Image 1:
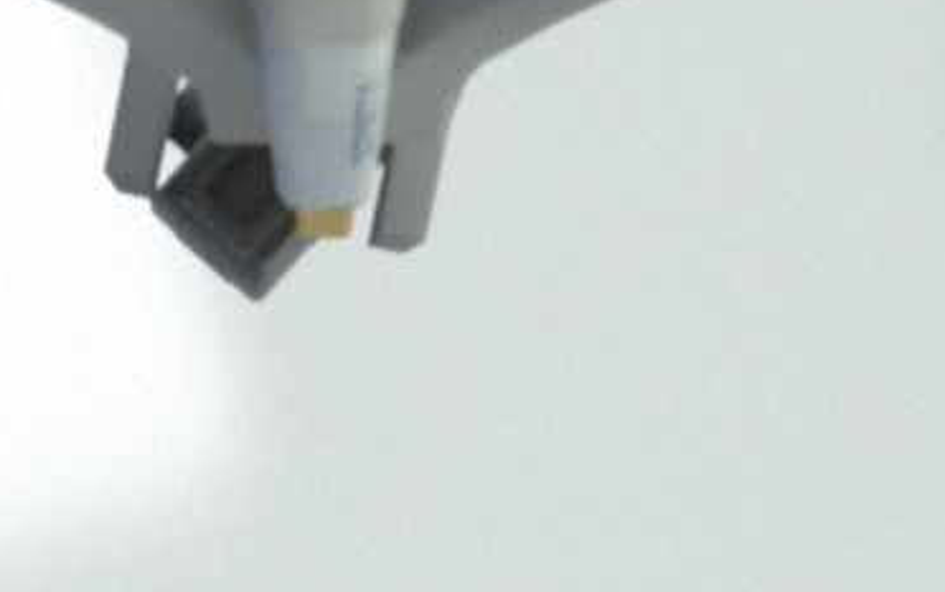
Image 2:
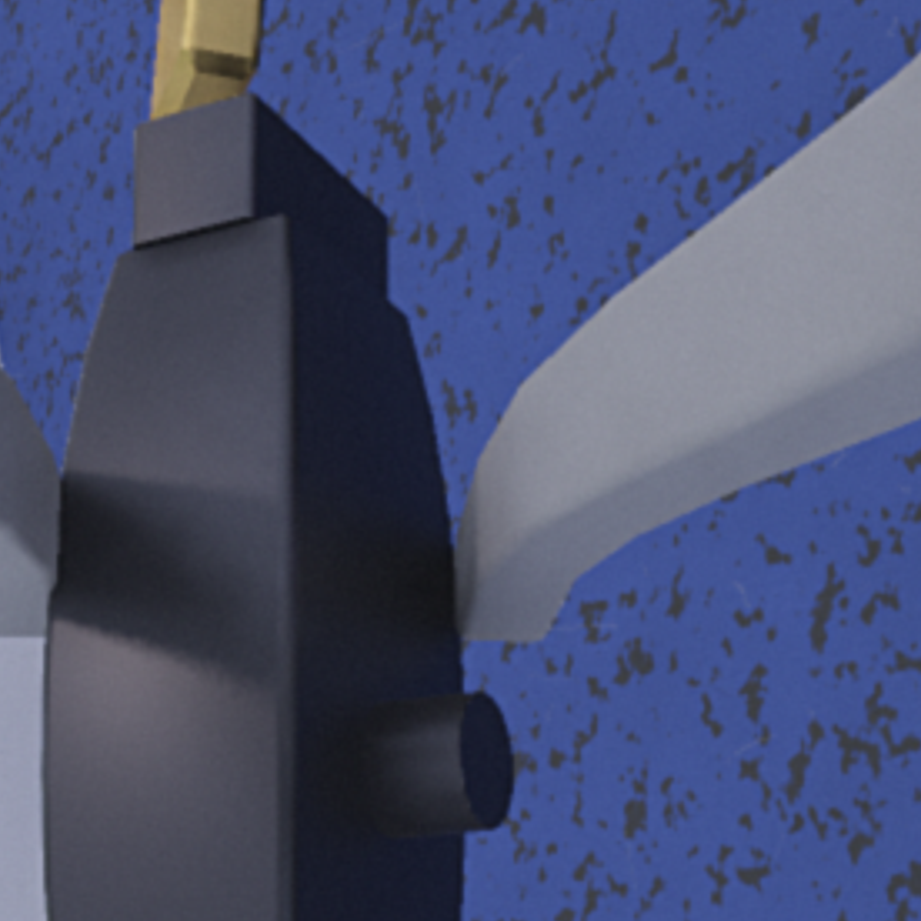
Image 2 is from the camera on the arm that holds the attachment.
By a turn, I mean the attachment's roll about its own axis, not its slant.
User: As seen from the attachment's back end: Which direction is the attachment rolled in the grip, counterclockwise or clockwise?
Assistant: Counterclockwise
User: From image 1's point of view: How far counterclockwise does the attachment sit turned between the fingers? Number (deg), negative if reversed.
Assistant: -29.4
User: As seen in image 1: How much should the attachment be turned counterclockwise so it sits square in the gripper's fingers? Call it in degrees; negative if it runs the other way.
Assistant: 29.4
